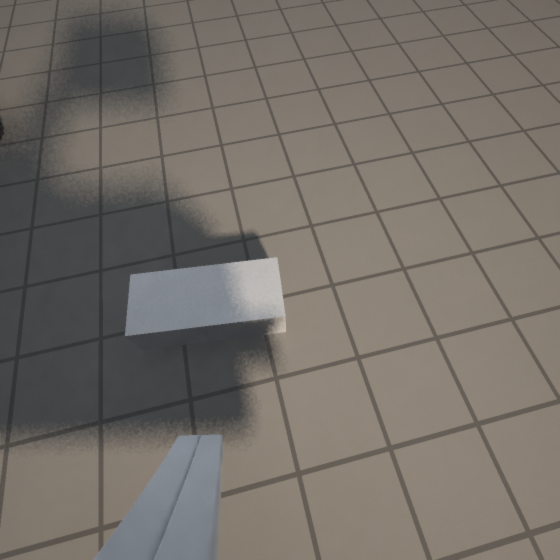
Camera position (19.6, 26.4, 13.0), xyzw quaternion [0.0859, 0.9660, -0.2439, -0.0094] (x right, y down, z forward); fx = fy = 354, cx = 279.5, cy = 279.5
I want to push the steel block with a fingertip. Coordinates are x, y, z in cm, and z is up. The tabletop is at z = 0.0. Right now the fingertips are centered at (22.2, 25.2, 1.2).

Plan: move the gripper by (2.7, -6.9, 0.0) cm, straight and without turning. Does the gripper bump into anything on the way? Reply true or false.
true
